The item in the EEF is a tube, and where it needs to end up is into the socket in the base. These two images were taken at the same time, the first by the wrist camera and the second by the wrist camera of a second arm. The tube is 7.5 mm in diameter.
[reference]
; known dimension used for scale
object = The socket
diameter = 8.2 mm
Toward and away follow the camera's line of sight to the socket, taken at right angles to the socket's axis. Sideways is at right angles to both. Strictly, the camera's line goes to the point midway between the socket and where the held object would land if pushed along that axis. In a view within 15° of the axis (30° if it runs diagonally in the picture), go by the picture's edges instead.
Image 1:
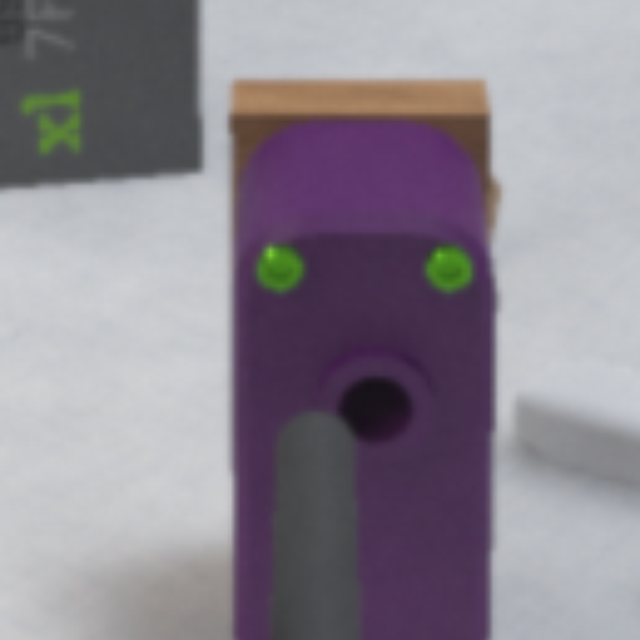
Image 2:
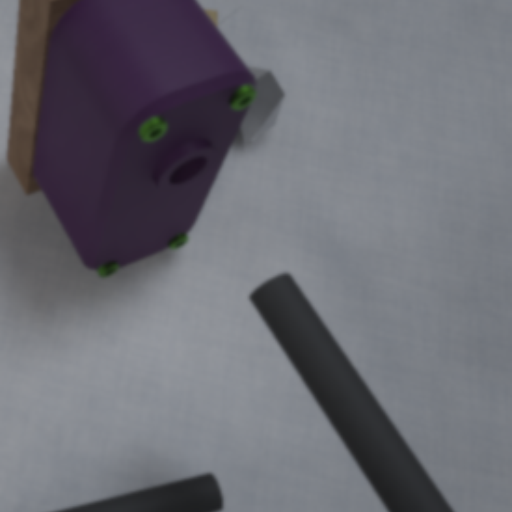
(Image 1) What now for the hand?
Move the tube 6.3 mm right and 12.8 mm away from the camera. Then guide it straight in.
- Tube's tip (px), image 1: (315, 446)
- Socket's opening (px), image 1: (375, 409)
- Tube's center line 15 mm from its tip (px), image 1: (315, 530)
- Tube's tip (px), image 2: (269, 286)
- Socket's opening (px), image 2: (188, 170)
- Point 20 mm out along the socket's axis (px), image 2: (245, 256)
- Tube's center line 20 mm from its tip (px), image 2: (344, 397)
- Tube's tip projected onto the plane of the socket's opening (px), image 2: (172, 141)
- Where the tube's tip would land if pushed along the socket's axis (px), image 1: (315, 303)
